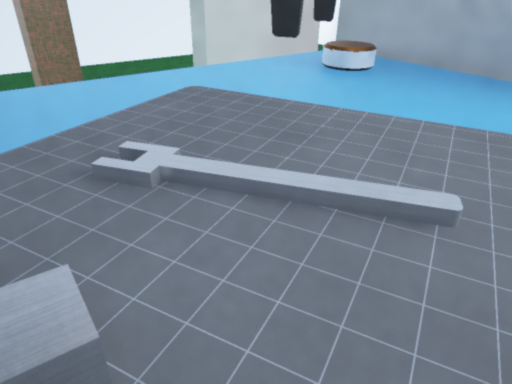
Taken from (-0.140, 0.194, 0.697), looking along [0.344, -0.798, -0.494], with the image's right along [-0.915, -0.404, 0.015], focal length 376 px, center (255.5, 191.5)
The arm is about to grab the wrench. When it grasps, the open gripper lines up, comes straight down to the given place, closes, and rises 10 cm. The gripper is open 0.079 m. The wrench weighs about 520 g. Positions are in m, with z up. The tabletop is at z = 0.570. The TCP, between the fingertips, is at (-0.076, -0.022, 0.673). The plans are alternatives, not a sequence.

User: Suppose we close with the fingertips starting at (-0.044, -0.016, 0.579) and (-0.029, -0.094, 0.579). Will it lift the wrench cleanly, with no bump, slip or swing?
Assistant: No

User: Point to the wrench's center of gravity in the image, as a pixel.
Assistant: (249, 179)

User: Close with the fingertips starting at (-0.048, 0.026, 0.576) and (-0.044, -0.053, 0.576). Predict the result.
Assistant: It's held firmly, and lifts cleanly.

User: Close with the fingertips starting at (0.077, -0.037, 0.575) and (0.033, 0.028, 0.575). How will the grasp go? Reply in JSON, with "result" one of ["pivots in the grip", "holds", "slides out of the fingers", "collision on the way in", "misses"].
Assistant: {"result": "pivots in the grip"}

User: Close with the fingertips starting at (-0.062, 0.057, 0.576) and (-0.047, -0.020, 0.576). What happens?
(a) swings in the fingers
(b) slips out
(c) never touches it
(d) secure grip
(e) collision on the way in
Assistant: e

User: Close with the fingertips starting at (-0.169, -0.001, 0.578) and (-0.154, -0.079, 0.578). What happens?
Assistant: It swings in the fingers, since they grip too far from its center of mass.

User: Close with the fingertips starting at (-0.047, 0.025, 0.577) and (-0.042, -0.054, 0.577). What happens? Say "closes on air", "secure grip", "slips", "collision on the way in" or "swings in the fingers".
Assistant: secure grip

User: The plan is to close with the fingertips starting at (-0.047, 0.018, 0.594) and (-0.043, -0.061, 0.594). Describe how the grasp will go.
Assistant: The fingers miss it, and close on air.

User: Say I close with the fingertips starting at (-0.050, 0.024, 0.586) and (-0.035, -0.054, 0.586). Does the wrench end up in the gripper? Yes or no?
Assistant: No

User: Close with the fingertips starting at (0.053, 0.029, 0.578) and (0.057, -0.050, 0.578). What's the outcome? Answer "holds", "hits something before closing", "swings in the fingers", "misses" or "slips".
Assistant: swings in the fingers
